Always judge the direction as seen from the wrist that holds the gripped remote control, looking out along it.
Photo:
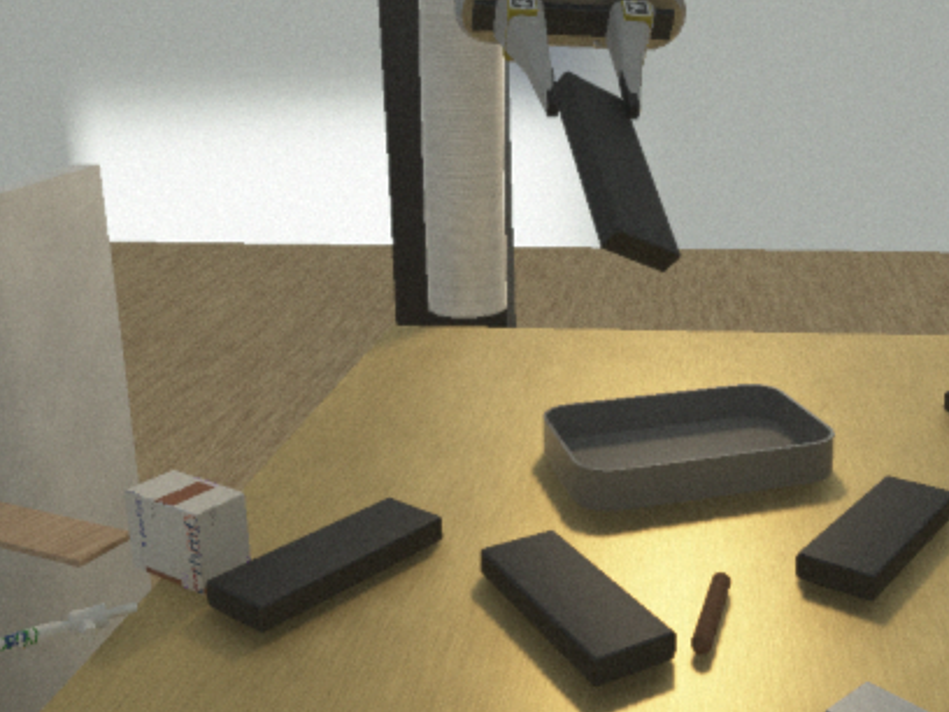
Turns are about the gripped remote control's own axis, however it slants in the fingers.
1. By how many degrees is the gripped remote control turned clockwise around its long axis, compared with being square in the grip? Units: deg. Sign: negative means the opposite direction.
-31
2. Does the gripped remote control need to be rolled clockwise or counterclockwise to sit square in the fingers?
clockwise
